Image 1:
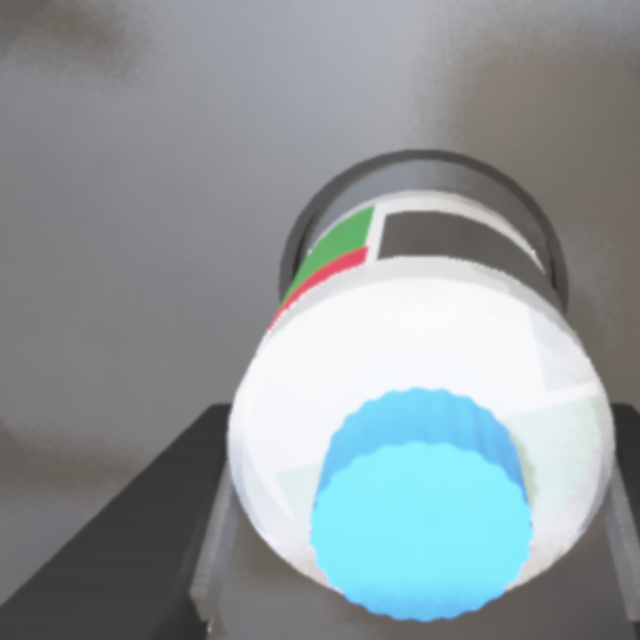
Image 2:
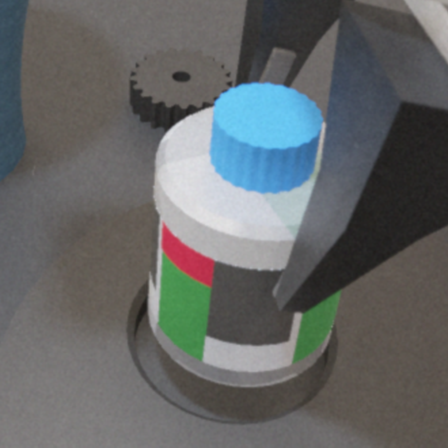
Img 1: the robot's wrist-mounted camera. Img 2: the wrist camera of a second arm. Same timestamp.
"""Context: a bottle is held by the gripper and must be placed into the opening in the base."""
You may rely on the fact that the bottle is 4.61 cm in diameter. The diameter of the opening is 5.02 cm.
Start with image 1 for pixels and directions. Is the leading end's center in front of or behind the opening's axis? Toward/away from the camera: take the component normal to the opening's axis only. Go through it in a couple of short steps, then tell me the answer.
Image 1: leading end at (421, 319), opening at (422, 302)
Image 2: leading end at (239, 314), opening at (232, 328)
Let g be the gap along the axis, d the offset away from image 1's camera, and s the offset to the right in image 1
s ≈ 0.2 mm
In image 1 it looks 3.0 mm out along the axis: 0.33 g + 0.95 d = 3.0
In image 2 it looks 3.7 mm out along the axis: 0.61 g + 0.14 d + 0.78 s = 3.7
Solving: g = 5.5 mm, d = 1.2 mm
Final answer: behind
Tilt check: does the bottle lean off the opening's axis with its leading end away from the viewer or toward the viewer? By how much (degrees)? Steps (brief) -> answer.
If it were straight, the bottle would be seen about 20° from end-on
It's seen about 21° from end-on
Its back end leans 21 - 20 = 1° away from the viewer, so its leading end points toward the viewer
Final answer: toward, 1 degree
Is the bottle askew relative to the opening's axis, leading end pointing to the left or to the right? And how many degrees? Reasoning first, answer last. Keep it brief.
Leading end at (421, 319)
50 mm back along its center line: (421, 469)
If it were straight, that would be at (403, 466)
The difference has a component of 18.3 px to the right
At about 8.42 px/mm, that's 18.3 / 8.42 = 2.2 mm
Its back end leans asin(2.2 / 50) = 3° that way, so its leading end points to the left
Final answer: left, 3 degrees
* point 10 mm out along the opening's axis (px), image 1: (420, 320)
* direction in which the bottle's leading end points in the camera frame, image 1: [0.00, -0.48, 0.88]
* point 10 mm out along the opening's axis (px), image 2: (236, 304)
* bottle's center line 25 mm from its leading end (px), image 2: (249, 244)
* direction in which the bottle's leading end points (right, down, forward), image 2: [-0.07, 0.80, 0.60]
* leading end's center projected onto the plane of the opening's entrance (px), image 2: (237, 328)
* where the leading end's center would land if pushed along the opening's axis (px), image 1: (422, 308)
